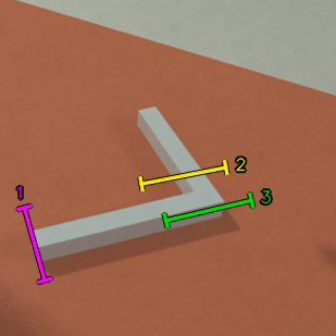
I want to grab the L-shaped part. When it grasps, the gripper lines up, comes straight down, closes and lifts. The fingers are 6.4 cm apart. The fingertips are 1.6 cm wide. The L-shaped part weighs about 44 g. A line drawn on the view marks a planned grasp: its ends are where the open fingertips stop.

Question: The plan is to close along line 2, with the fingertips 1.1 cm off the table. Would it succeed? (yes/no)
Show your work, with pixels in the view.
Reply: Open fingertips: (141, 183) and (225, 167)
Way in: clear.
The fingers overlap it by 0.4 cm from their tips.
Width at the pads: 1.4 cm
Once gripped, the pads press on it head-on.
Weight: about 44 g
Center of mass: (148, 192), 3.4 cm horizontally from the middle of where it's gripped
The pads can hold that.
Answer: yes
